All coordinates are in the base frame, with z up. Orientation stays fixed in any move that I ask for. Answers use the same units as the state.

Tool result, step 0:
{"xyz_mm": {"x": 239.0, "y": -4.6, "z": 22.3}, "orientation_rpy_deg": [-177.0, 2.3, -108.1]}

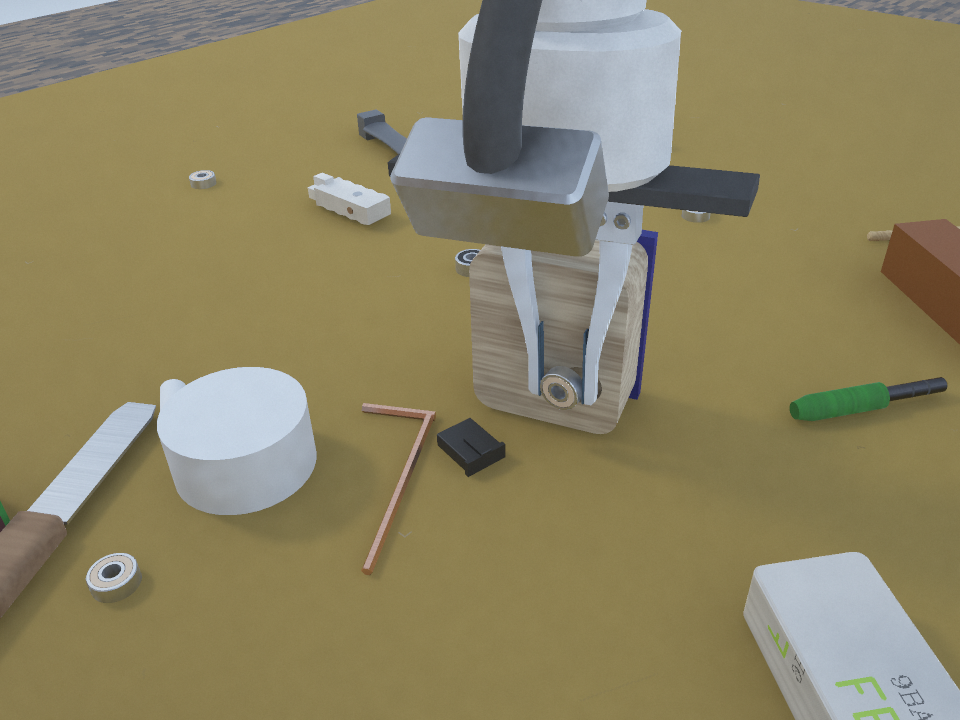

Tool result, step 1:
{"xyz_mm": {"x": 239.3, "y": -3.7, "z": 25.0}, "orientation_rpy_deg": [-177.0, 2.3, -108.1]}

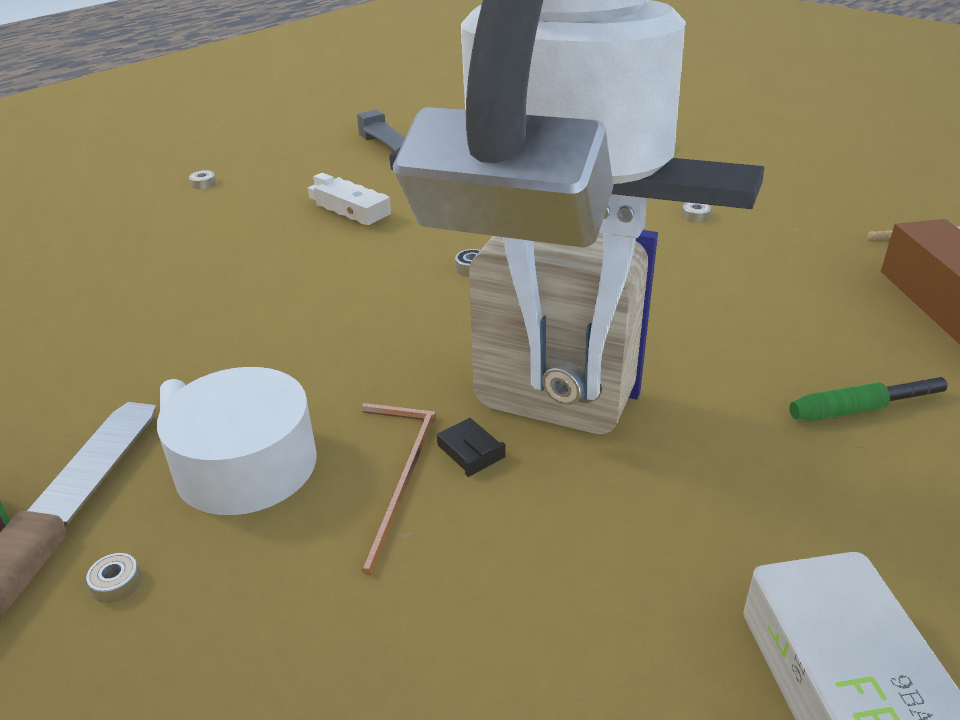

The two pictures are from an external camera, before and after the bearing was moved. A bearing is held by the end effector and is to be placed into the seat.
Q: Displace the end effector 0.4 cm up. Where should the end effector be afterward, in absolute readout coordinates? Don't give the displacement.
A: {"x": 239.3, "y": -3.7, "z": 29.0}
